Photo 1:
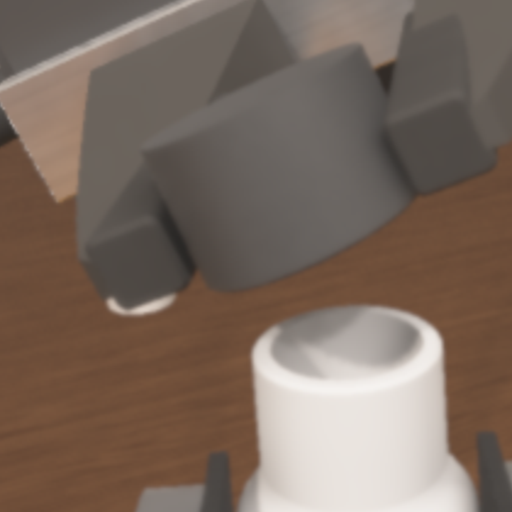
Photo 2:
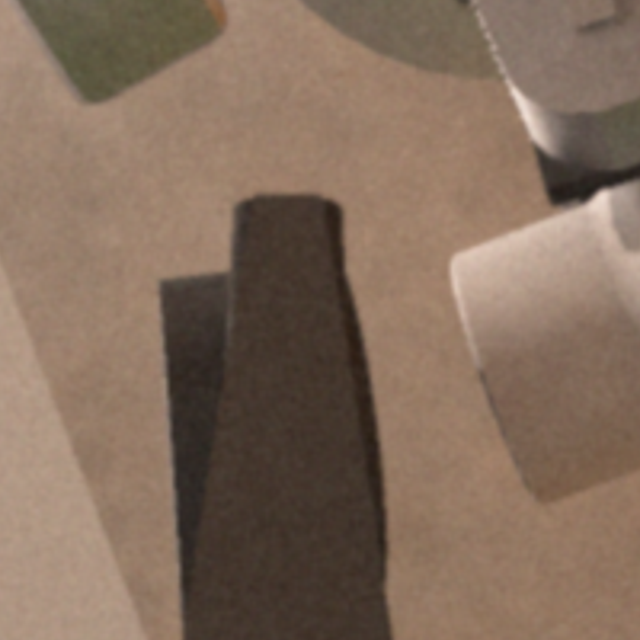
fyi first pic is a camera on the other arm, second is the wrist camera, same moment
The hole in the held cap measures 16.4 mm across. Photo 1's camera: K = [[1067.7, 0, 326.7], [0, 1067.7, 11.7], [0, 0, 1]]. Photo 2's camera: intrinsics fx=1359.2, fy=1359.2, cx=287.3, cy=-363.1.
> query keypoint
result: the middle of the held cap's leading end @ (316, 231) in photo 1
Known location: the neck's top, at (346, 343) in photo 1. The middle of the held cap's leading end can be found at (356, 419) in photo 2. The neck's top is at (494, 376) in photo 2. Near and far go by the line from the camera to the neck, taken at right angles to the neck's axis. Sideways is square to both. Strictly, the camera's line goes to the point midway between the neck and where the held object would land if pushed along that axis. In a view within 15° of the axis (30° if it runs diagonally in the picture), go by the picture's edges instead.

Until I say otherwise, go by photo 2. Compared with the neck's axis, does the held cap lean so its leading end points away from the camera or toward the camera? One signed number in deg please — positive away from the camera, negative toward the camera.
19

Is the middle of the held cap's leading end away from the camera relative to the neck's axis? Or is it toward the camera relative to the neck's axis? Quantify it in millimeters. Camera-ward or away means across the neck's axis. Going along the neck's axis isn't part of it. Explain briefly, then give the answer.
Photo 2: leading end at (356, 419), neck at (494, 376)
Photo 1: leading end at (316, 231), neck at (346, 343)
Let g be the gap along the axis, d the offset away from photo 2's camera, and s the offset downward in photo 2
s ≈ -0.5 mm
In photo 2 it looks 9.7 mm out along the axis: 0.99 g - 0.11 d = 9.7
In photo 1 it looks -1.9 mm across the axis (right is positive): 0.74 d + 0.67 s = -1.9
Solving: g = 9.6 mm, d = -2.1 mm
Final answer: 2.1 mm toward
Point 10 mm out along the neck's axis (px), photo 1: (339, 229)
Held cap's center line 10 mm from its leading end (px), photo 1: (265, 124)
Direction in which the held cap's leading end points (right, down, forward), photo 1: [0.43, 0.90, 0.05]
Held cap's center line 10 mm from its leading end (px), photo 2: (209, 440)
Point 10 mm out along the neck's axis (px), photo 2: (359, 427)
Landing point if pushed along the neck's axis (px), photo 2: (487, 369)
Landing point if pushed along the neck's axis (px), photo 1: (324, 339)
